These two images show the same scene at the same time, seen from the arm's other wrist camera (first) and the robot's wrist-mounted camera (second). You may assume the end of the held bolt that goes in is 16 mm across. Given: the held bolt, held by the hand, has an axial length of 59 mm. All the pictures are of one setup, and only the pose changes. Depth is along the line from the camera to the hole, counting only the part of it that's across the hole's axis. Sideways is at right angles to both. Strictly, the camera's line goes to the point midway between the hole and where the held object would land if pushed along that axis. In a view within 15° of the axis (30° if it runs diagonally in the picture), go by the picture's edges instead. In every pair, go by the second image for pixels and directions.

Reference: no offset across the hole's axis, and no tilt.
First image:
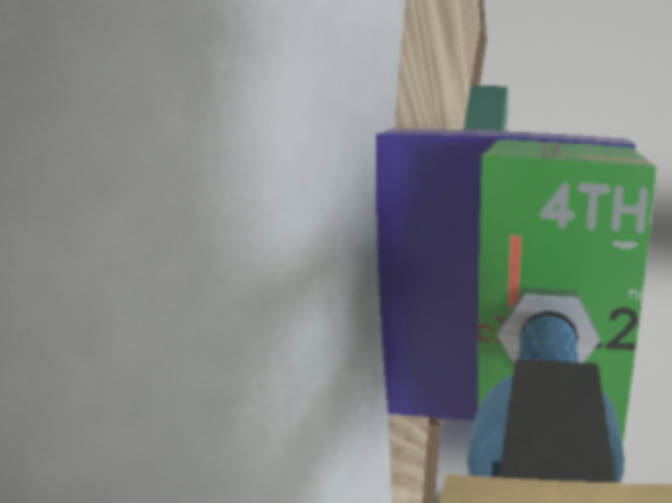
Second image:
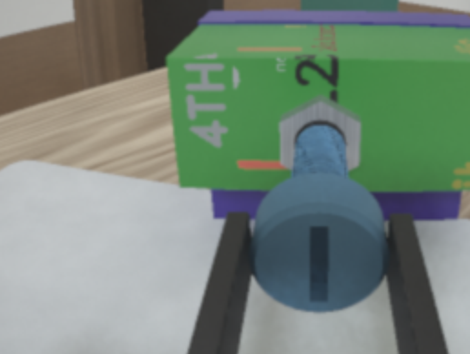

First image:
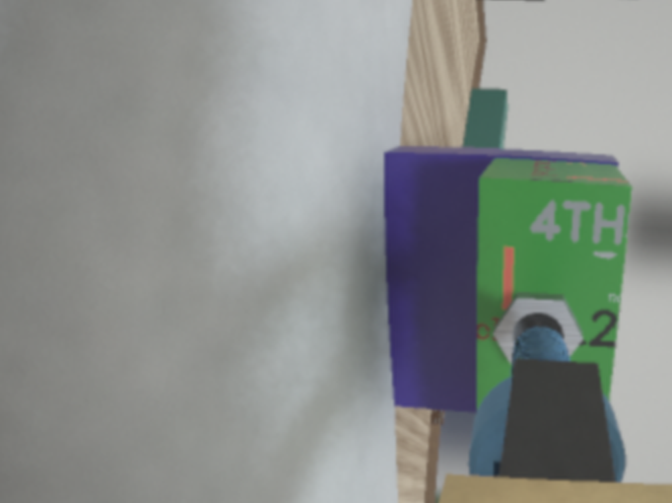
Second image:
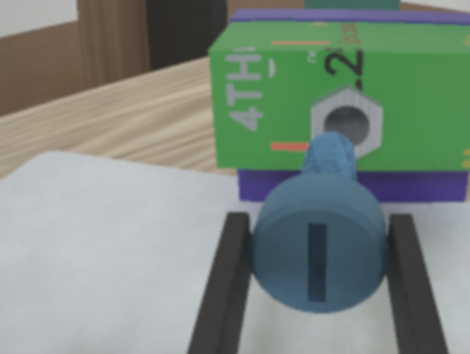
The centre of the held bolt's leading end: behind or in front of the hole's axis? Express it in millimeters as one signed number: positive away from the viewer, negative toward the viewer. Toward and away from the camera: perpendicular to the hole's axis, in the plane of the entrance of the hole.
-1
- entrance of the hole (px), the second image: [346, 127]
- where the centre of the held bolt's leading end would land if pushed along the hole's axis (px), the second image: [329, 125]
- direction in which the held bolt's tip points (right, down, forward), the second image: [0.06, -0.32, 0.95]

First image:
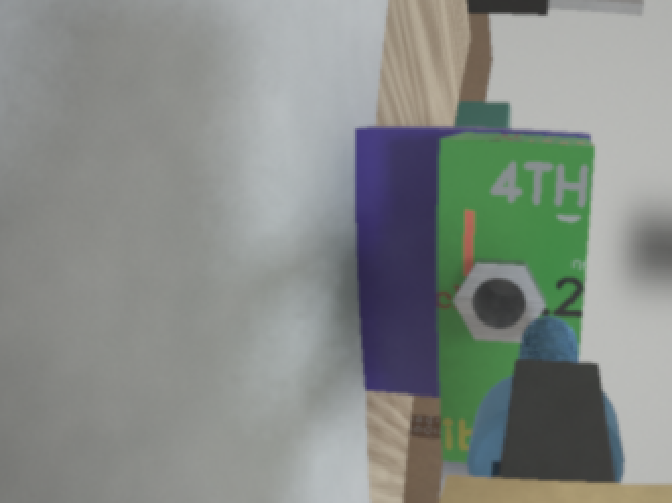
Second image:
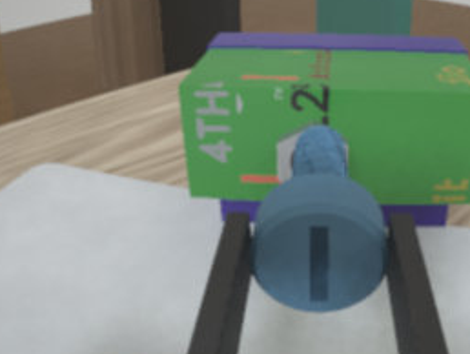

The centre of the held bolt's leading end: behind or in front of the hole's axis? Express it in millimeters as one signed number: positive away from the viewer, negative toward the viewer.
-16
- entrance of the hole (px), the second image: [312, 163]
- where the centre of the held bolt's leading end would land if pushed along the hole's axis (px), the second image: [322, 122]
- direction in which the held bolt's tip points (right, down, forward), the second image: [0.00, -0.36, 0.93]

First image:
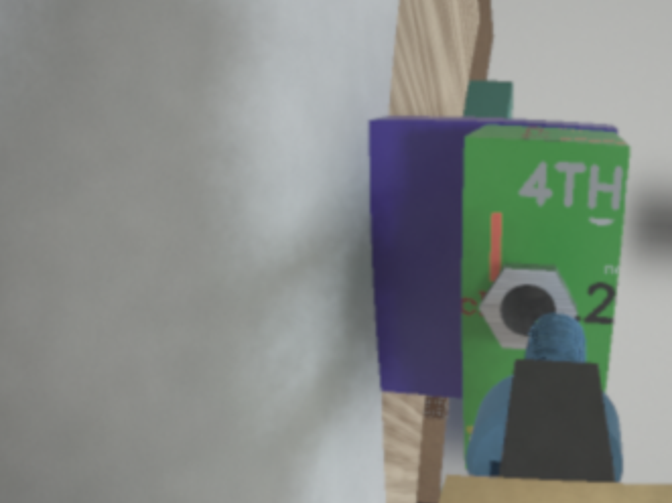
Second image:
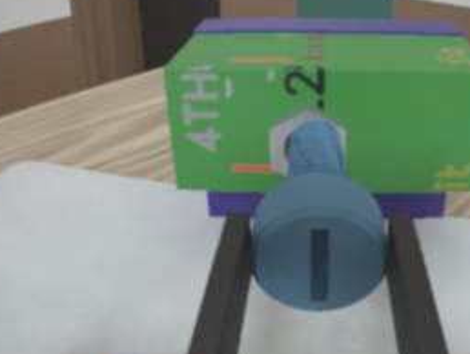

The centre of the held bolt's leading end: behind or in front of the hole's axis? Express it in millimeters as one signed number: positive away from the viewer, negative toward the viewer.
-9
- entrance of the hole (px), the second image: [307, 149]
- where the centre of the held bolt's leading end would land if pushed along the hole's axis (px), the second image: [315, 125]
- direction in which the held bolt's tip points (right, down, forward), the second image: [-0.03, -0.40, 0.91]

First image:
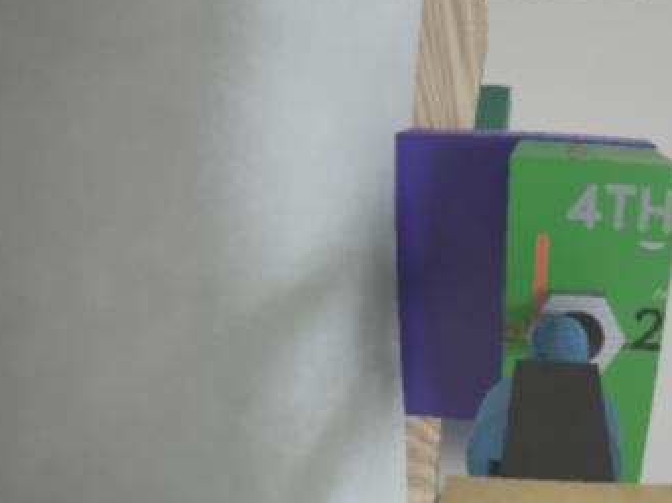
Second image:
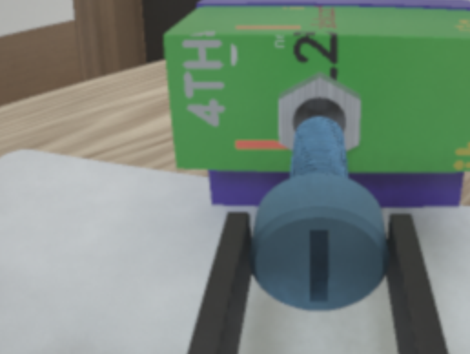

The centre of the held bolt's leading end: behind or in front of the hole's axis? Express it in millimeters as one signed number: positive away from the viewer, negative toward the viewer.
4
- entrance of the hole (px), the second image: [319, 122]
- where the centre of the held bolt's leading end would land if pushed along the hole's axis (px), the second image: [319, 135]
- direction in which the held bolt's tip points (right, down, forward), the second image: [-0.01, -0.42, 0.91]

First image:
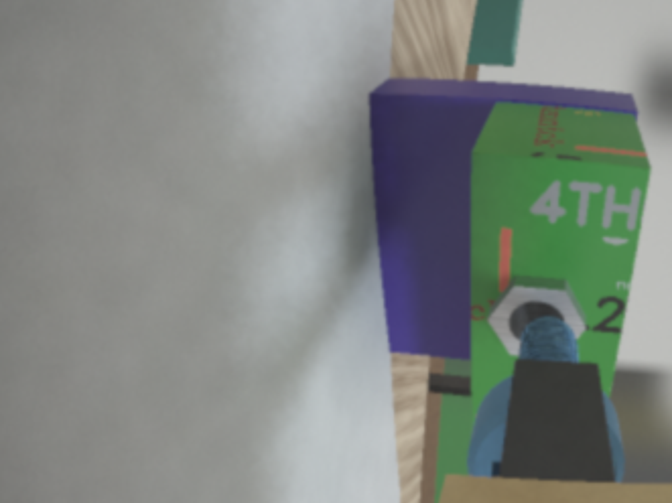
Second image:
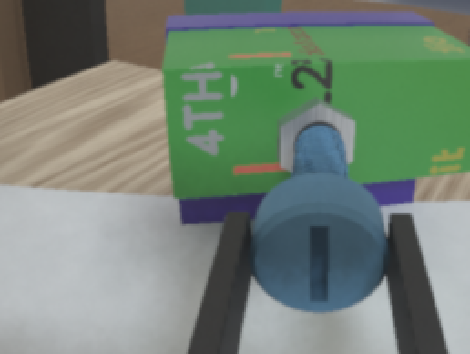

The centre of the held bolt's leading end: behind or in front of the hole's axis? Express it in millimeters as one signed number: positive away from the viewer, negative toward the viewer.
-4
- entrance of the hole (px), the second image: [318, 144]
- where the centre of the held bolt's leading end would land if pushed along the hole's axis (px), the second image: [313, 134]
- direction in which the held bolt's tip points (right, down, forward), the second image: [0.00, -0.36, 0.93]
